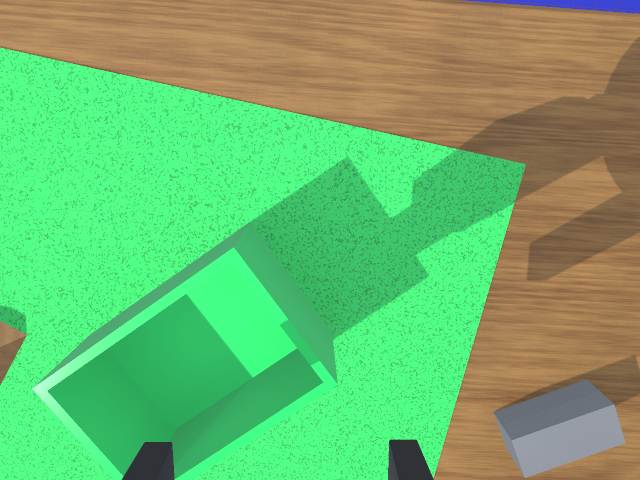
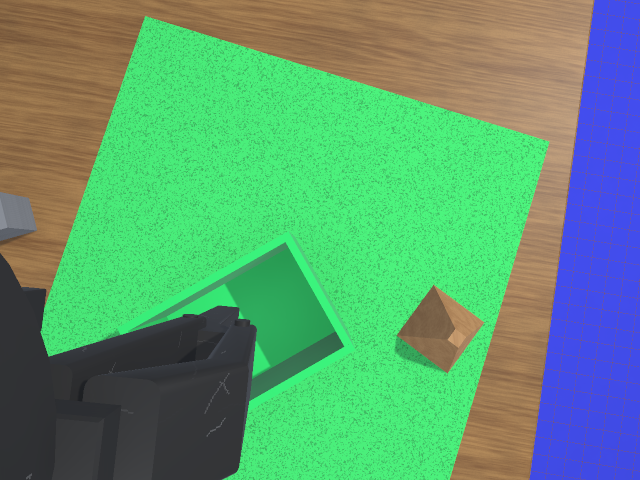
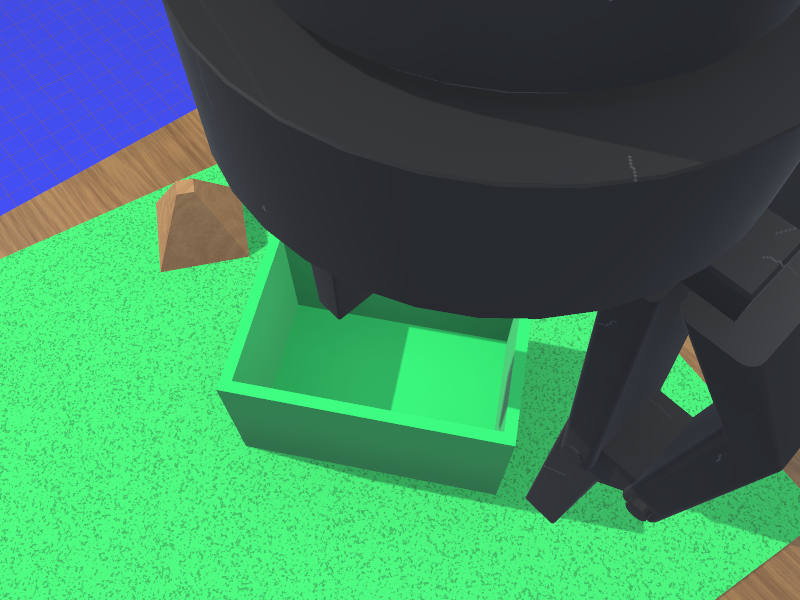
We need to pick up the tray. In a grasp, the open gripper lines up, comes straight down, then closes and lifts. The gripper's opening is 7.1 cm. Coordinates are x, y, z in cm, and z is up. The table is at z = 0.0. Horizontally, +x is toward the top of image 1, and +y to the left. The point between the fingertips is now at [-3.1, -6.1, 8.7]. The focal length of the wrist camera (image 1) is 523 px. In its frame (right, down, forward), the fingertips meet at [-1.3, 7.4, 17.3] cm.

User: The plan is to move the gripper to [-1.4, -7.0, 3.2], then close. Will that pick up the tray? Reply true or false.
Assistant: true

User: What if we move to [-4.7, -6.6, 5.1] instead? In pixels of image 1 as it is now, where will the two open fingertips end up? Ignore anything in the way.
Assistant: [212, 445] and [387, 443]

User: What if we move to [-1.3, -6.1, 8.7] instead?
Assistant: [170, 417] and [389, 415]

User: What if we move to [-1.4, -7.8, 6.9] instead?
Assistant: [231, 393] and [429, 391]

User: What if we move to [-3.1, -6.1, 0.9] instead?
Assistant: [215, 362] and [364, 361]
